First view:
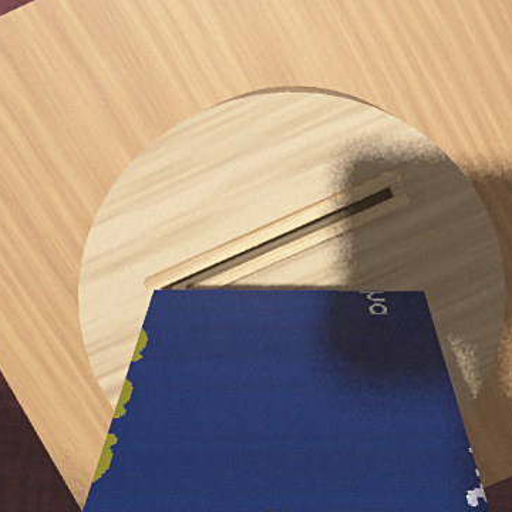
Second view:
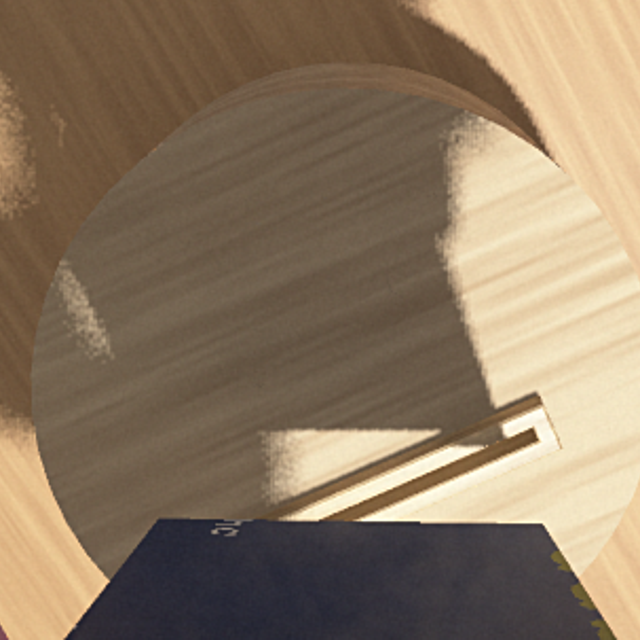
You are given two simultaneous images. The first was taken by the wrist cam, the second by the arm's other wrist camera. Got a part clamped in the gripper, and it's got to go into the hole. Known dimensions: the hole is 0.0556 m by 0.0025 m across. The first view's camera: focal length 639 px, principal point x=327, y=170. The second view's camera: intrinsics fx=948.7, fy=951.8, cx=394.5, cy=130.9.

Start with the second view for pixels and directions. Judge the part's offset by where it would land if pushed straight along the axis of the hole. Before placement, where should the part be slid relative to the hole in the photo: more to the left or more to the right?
It should be slid more to the right.

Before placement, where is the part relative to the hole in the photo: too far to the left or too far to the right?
It's too far to the left.

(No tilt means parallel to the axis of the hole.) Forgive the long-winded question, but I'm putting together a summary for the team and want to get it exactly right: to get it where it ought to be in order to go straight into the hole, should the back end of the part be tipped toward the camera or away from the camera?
Away

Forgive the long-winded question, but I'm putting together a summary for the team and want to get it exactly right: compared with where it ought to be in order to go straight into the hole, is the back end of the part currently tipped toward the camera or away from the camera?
Toward

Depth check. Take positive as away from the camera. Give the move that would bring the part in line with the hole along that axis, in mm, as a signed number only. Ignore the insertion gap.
+5.9

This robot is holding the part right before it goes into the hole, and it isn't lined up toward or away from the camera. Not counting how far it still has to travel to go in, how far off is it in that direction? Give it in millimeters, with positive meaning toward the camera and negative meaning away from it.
+5.9 mm

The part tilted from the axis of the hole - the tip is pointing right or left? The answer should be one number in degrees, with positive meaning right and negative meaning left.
0

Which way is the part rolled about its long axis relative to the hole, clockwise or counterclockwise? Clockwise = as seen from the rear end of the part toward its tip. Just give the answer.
Clockwise

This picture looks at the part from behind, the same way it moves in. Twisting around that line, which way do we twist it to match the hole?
Counterclockwise.
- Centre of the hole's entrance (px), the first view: x=276, y=243
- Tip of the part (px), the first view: x=290, y=291
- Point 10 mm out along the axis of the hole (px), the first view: x=274, y=256
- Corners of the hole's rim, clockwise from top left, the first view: x=160, y=288, x=389, y=187, x=393, y=197, x=165, y=298
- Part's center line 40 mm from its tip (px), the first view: x=289, y=460
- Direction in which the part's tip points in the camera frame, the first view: [-0.05, -0.44, 0.90]
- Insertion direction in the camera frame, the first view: [-0.04, -0.16, 0.99]
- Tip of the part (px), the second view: x=351, y=523
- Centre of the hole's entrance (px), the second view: x=373, y=505
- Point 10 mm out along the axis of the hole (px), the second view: x=374, y=543
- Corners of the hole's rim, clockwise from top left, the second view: x=209, y=568, x=533, y=428, x=539, y=441, x=216, y=581
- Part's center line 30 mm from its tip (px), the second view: x=347, y=602
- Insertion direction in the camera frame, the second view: [-0.04, -0.17, 0.99]
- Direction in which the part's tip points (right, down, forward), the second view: [-0.03, 0.12, 0.99]
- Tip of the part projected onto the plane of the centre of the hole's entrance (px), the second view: x=352, y=470
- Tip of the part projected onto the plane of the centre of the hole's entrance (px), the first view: x=291, y=268

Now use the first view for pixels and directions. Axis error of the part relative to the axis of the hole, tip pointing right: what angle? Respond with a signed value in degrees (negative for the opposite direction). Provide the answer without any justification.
-2
